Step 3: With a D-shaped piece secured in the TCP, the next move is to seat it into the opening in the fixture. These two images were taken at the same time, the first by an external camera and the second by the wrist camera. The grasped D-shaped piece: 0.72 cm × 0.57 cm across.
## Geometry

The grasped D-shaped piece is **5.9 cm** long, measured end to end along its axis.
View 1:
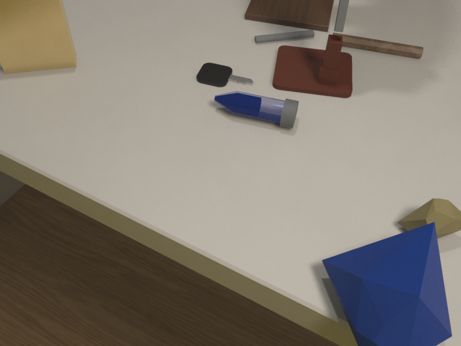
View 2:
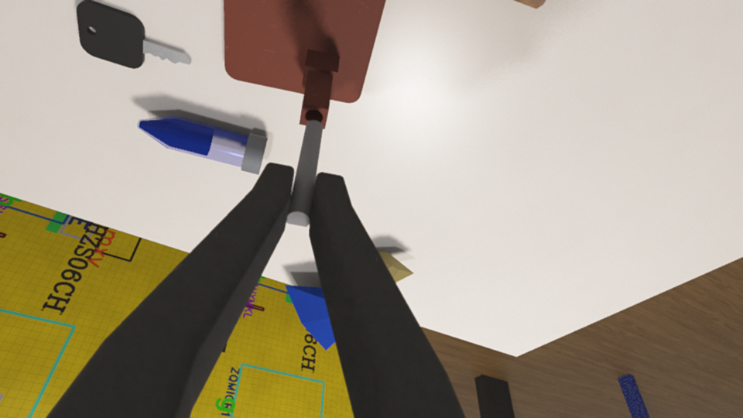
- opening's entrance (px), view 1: (335, 38)
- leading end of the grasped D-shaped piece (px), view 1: (338, 30)
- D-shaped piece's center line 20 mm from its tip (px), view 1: (343, 5)
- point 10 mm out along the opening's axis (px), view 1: (338, 27)
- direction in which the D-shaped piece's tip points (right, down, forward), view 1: [-0.04, 0.77, 0.63]
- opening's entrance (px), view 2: (313, 117)
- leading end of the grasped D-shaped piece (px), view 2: (314, 128)
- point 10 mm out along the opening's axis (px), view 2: (311, 132)
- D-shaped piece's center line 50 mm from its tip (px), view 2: (300, 203)
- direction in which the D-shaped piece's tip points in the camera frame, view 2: [-0.02, -0.64, 0.77]
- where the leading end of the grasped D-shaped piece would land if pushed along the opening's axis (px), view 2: (315, 117)
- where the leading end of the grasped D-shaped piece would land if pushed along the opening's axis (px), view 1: (336, 38)

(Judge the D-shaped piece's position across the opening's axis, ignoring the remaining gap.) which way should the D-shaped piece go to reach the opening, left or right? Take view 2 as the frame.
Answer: left

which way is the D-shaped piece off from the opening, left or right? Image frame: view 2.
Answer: right

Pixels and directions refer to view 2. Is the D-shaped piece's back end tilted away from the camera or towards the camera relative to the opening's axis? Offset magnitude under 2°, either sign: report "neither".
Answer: towards
